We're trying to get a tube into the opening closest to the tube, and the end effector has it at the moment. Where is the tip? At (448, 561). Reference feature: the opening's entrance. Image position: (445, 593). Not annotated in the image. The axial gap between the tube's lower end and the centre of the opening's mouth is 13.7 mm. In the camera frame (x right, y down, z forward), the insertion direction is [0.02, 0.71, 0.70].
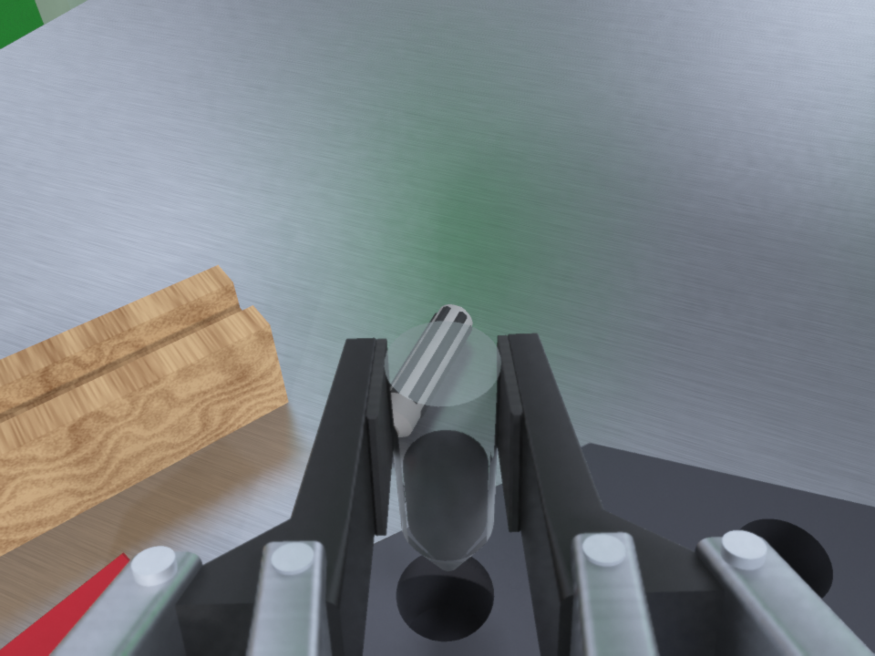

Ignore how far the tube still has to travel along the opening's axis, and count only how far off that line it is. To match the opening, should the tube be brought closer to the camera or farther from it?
Closer
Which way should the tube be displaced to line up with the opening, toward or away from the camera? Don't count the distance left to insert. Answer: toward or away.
toward
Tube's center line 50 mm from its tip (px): (444, 422)
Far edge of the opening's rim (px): (443, 549)
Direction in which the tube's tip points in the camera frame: [0.02, 0.71, 0.70]
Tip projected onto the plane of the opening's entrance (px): (449, 590)
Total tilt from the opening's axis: 0 deg
